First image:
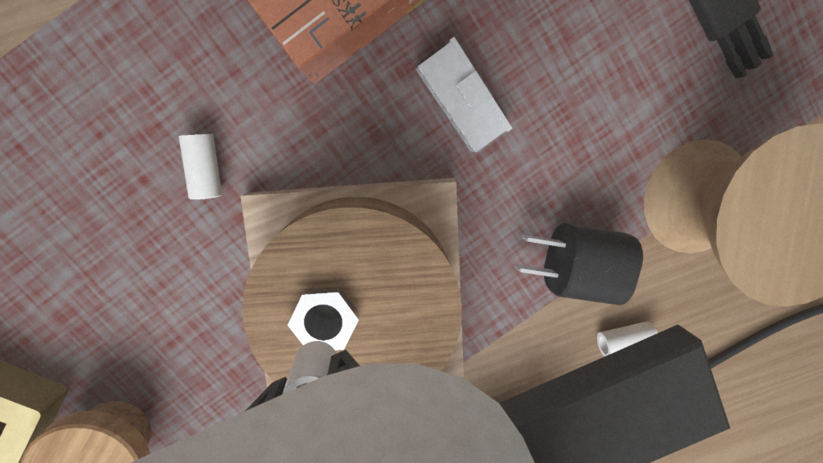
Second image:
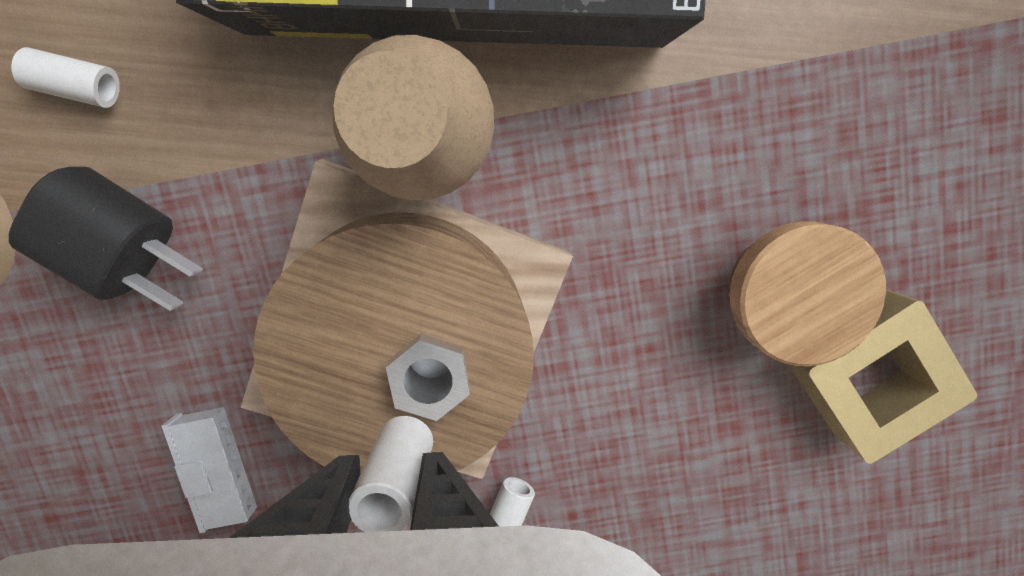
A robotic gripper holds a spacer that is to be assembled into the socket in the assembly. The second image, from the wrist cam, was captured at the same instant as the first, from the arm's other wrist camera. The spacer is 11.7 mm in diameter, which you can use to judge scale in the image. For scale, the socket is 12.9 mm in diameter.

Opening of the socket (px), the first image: (323, 322)
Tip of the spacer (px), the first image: (316, 361)
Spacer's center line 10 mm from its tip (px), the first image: (313, 376)
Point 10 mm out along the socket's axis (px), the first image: (318, 335)
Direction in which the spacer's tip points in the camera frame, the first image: [-0.12, -0.10, 0.99]
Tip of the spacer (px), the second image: (406, 439)
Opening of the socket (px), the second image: (428, 381)
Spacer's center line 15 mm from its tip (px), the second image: (390, 483)
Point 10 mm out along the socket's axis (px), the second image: (425, 397)
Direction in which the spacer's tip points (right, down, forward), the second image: [0.04, -0.31, 0.95]
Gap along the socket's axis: 30.4 mm
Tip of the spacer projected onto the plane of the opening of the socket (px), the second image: (417, 383)
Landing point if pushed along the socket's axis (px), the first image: (330, 317)
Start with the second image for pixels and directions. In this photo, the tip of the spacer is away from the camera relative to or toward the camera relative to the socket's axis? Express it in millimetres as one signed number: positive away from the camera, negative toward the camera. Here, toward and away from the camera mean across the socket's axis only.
+1.1
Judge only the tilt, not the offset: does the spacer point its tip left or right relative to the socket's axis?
Right
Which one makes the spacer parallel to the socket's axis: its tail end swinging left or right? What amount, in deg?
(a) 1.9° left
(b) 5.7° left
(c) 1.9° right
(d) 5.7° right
d
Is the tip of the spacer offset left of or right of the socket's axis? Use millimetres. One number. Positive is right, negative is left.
-2.8
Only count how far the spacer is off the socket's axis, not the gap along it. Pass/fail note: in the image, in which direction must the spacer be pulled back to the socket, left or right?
Right
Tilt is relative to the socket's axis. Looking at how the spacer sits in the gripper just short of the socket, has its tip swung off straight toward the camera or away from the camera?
Its tip has swung 5.5° toward the camera.
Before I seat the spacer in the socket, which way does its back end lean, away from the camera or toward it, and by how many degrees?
Away from the camera, by 5.5 degrees.
